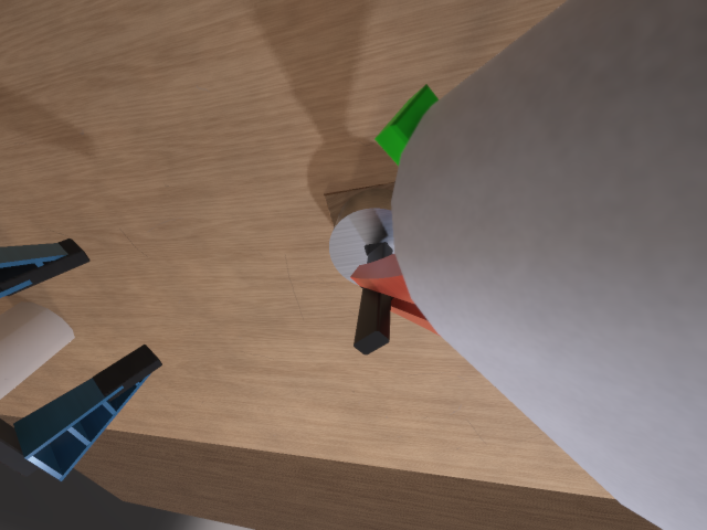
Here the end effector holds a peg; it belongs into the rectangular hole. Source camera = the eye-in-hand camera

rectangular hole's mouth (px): (376,249)
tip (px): (380,253)
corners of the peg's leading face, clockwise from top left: (366,255), (384,241), (394,250), (376,263)
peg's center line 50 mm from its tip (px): (374,314)
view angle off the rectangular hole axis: 32°
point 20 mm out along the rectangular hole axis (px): (374,269)
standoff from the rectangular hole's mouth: 6.4 mm
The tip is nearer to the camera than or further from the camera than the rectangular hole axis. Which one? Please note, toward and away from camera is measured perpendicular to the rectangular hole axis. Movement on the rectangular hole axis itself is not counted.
nearer
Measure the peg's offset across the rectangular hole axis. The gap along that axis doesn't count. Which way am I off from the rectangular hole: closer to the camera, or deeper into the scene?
Closer to the camera.
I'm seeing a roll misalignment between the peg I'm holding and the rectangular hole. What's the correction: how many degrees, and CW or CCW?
32° CW
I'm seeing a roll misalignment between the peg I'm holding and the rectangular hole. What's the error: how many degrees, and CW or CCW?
32° CCW
